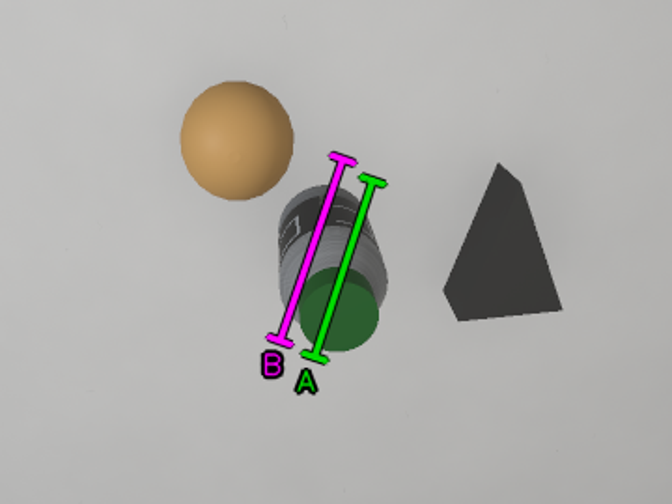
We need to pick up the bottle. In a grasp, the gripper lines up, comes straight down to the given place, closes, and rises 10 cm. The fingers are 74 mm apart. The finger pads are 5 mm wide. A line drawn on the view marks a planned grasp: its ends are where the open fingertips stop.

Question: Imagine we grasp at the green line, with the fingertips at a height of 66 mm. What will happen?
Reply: It's held firmly, and lifts cleanly.
